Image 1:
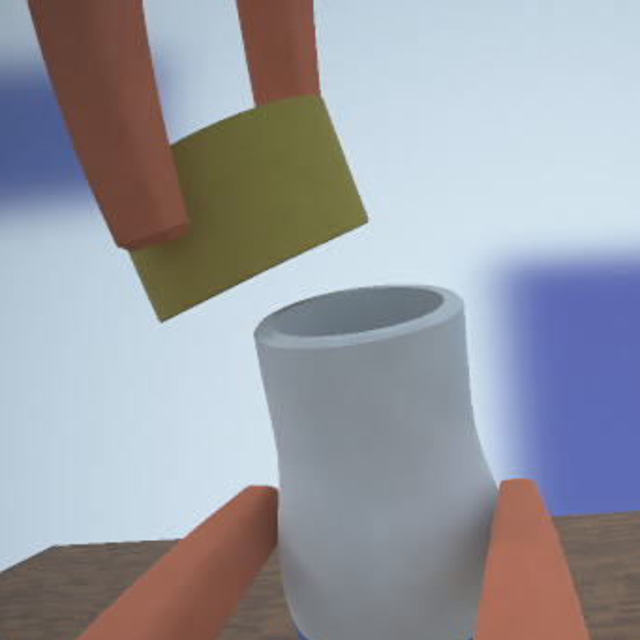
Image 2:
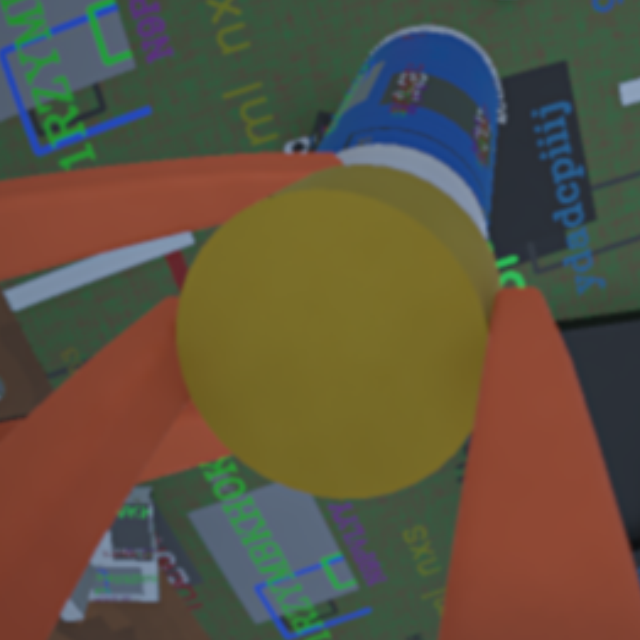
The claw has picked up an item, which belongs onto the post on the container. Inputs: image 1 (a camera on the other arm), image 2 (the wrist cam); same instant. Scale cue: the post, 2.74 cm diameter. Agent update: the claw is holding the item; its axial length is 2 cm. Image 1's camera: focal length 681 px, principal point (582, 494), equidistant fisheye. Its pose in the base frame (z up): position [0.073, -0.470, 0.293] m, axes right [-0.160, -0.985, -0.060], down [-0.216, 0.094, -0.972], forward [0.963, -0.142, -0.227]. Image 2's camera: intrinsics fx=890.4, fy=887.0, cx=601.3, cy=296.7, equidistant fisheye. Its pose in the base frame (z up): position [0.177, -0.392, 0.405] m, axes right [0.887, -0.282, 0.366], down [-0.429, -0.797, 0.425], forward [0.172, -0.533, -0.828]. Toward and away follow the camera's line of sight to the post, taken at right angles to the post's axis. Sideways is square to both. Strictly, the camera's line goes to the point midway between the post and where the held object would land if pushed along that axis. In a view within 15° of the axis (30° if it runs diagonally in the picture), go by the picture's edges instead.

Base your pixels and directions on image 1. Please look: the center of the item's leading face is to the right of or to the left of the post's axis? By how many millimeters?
left, 12.0 mm

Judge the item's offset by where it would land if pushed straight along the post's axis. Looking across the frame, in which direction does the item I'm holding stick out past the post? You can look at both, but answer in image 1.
To the left.

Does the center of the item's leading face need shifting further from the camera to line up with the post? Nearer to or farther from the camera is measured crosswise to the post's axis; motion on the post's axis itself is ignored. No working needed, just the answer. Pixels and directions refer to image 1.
no

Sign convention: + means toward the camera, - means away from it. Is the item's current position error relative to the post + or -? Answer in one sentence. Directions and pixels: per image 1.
The error is -.

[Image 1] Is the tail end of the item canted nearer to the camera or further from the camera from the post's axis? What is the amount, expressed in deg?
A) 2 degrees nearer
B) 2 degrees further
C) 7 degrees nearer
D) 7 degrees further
D

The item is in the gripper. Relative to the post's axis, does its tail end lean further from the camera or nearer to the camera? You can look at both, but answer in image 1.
further

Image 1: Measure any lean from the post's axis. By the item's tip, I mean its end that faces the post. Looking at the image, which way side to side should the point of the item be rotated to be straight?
Left

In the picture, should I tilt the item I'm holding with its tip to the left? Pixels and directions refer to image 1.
Yes
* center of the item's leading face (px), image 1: (263, 269)
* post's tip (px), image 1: (357, 309)
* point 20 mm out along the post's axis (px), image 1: (341, 153)
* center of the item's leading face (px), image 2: (366, 299)
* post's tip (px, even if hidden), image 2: (345, 389)
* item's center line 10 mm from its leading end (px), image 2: (347, 324)
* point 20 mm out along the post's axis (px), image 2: (320, 490)
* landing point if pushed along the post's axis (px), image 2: (372, 278)
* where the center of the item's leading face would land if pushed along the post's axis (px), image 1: (268, 302)

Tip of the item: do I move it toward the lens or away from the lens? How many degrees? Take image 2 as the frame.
Toward the lens, 15°

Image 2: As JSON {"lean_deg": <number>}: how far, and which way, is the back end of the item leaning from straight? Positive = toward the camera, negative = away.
{"lean_deg": 15}

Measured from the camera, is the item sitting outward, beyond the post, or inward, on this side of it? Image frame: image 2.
Inward

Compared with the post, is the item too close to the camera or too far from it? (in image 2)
Too close
